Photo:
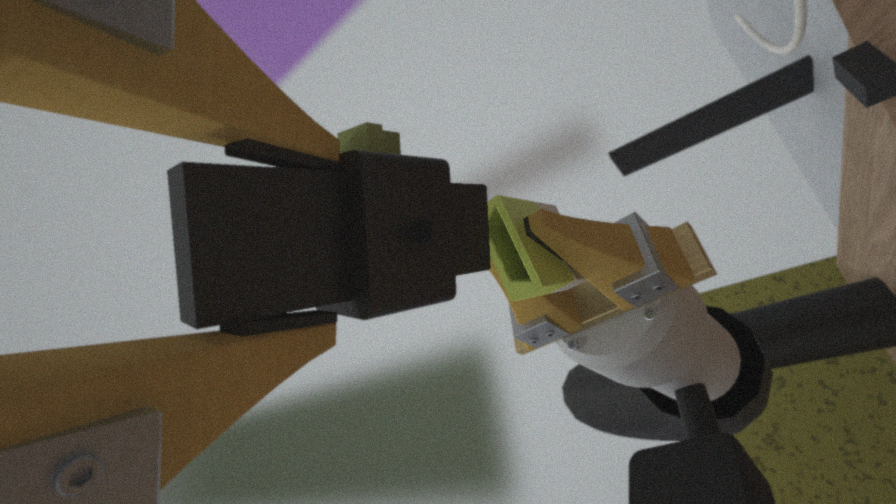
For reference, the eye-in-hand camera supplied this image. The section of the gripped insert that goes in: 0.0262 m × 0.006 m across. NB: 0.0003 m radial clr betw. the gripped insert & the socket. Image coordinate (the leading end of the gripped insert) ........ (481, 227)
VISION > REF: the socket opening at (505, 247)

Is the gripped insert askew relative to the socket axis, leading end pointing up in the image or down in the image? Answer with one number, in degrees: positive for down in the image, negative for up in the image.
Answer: -4.2
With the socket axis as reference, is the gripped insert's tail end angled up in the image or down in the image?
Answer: Down
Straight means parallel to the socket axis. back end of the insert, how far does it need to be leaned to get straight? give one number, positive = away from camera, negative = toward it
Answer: -7.7°
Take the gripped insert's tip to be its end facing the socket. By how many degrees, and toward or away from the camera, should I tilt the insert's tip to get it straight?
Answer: 7.7 degrees, away from the camera.
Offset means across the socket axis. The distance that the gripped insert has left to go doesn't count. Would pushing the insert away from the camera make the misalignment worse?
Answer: Yes
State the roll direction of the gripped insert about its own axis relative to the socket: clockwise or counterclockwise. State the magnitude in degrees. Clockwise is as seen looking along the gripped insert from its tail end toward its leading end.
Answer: Clockwise, 27.4 deg
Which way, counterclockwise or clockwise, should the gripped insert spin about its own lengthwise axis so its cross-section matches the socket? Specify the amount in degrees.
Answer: Counterclockwise, 27.4 deg
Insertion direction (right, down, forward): [0.61, -0.01, 0.79]
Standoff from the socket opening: 8.9 mm
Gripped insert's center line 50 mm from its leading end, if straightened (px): (356, 220)
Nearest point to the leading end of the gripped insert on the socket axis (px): (490, 247)
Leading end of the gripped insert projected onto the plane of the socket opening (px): (496, 228)
